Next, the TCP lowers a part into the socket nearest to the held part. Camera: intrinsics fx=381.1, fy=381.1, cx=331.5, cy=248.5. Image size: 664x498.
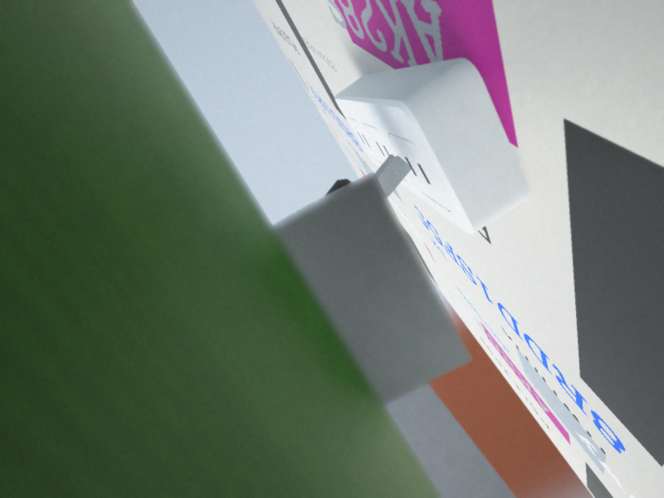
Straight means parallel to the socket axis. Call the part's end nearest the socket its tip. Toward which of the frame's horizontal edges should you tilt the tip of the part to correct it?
Toward the bottom edge
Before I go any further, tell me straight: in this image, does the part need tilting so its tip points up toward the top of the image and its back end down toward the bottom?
No
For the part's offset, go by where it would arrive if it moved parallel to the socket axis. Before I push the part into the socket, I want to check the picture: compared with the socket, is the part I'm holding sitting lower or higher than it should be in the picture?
higher
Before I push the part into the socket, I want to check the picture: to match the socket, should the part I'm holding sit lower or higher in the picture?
lower
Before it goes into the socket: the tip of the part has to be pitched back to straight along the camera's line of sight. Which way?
Away from the lens
